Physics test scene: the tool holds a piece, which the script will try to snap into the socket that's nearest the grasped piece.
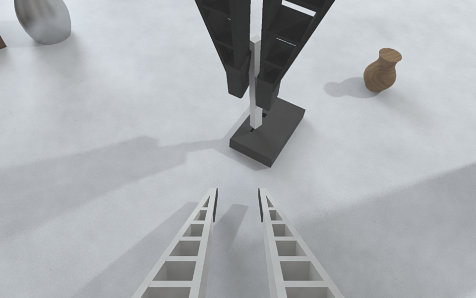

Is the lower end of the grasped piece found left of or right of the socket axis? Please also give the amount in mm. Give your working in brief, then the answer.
Tip at [256, 129], socket at [252, 130]
Gap along the axis ≈ 0.8 mm
Pushed straight in, it lands at [255, 130]
Its miss has a component of 3.7 px right
Scale that way ≈ 1.4 px/mm
Offset = 3.7 / 1.4 = 2.6 mm
So: right, 2.6 mm

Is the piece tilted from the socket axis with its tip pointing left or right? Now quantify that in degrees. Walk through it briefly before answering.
Tip at [256, 129]
50 mm back along its center line: [255, 73]
If it were straight, that would be at [264, 74]
The difference has a component of 8.7 px left
At about 1.69 px/mm, that's 8.7 / 1.69 = 5.1 mm
Its top leans asin(5.1 / 50) = 6° that way, so its tip points right
So: right, 6 degrees

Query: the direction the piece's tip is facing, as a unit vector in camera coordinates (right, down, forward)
[0.04, 0.61, 0.79]

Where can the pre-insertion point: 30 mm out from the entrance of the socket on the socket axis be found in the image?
[256, 99]

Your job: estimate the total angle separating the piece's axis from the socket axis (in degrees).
6 degrees
